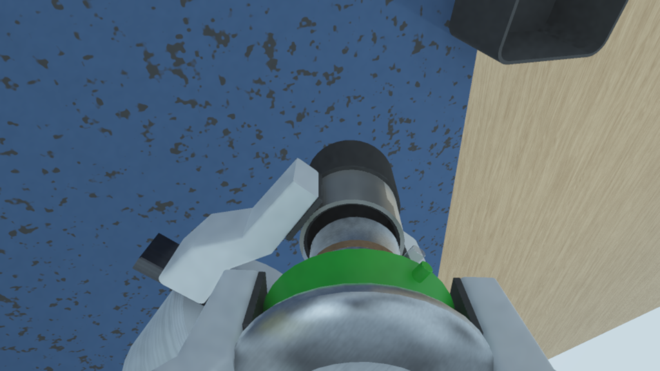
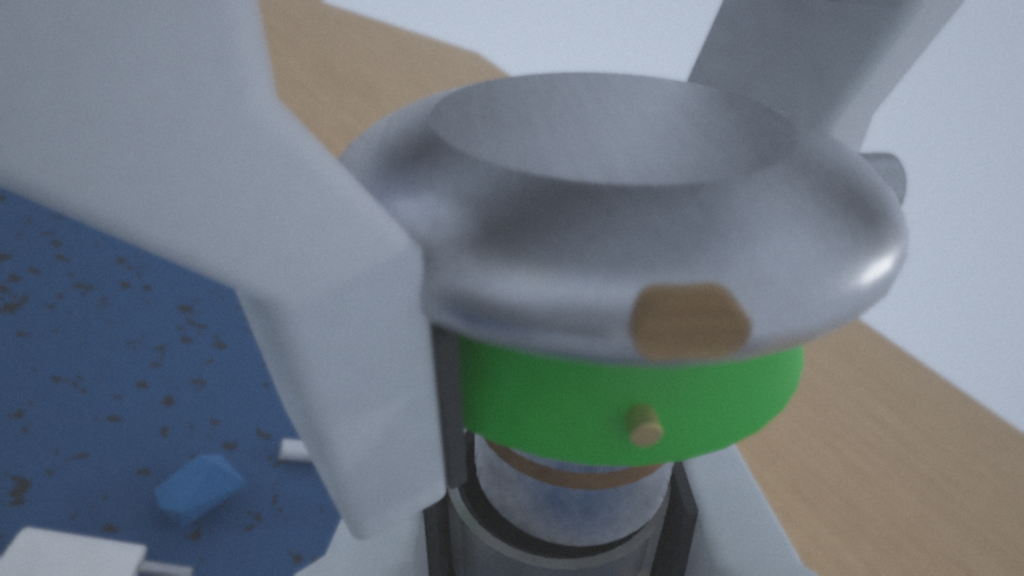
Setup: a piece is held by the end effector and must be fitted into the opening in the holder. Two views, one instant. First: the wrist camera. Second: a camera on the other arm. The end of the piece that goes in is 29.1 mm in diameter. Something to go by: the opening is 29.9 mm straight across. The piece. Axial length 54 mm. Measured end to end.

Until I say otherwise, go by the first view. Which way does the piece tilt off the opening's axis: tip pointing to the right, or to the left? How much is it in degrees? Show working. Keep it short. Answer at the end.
Tip at (354, 251)
30 mm back along its center line: (357, 325)
If it were straight, that would be at (357, 325)
The difference has a component of 0.0 px to the left
At about 3.87 px/mm, that's 0.0 / 3.87 = 0.0 mm
Its tail end leans asin(0.0 / 30) = 0° that way
Answer: 0 deg
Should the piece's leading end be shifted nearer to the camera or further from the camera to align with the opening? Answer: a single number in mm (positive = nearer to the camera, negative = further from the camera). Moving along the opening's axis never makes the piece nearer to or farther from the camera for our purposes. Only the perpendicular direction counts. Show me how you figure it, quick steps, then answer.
The first view: tip at (354, 251), opening at (351, 244)
The second view: tip at (570, 463), opening at (557, 462)
Let g be the gap along the axis, d the offset away from the first view's camera, and s the offset to the right in the first view
s ≈ 0.8 mm
In the first view it looks 2.4 mm out along the axis: 0.61 g + 0.79 d = 2.4
In the second view it looks 0.1 mm out along the axis: 0.64 g - 0.52 d + 0.56 s = 0.1
Solving: g = 1.2 mm, d = 2.1 mm
Answer: 2.1
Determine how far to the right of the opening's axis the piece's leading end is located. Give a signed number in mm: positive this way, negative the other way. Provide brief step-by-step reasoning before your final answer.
Tip at (354, 251), opening at (351, 244)
Gap along the axis ≈ 1.2 mm
Pushed straight in, it lands at (354, 249)
Its miss has a component of 2.4 px to the right
Scale that way ≈ 3.02 px/mm
Offset = 2.4 / 3.02 = 0.8 mm
Answer: 0.8
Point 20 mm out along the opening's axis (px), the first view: (353, 288)
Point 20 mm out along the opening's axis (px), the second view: (565, 365)
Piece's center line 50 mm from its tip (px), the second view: (604, 147)
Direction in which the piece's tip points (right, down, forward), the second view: [-0.01, 0.83, 0.55]
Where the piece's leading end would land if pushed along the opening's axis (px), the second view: (569, 468)
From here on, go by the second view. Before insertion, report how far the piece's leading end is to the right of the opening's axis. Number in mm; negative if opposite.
2.1
